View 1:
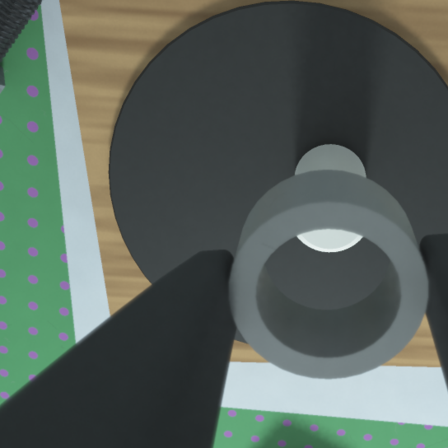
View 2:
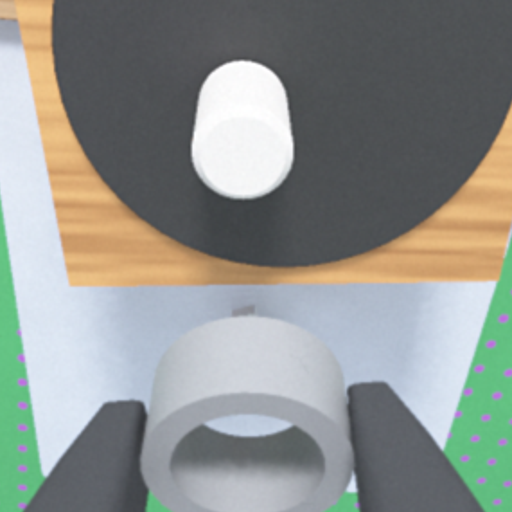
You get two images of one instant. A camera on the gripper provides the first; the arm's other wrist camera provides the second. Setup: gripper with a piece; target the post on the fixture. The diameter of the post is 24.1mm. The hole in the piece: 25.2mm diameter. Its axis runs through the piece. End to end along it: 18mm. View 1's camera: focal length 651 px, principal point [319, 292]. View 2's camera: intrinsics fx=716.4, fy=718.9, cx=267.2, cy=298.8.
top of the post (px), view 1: [330, 218]
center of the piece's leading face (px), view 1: [327, 254]
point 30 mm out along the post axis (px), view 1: [329, 264]
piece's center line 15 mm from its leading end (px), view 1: [328, 288]
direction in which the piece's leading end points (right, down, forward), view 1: [0.00, -0.46, 0.89]
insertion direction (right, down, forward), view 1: [0.02, -0.49, 0.87]
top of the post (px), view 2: [242, 156]
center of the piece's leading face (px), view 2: [249, 389]
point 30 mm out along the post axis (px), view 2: [242, 219]
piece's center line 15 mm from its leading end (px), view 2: [248, 453]
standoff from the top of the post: 61 mm
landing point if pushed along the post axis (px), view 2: [247, 223]
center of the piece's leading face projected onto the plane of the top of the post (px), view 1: [328, 158]
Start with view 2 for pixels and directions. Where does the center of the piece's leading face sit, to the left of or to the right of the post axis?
right
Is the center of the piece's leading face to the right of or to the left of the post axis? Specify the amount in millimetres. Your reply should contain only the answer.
right, 1 mm
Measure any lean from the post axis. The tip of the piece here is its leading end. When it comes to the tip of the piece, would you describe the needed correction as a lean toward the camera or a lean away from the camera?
Away
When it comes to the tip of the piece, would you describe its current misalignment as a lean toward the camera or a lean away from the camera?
Toward
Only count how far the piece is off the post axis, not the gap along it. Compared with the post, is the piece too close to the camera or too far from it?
Too far
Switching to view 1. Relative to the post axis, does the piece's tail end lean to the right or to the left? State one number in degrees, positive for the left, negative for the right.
-1.1
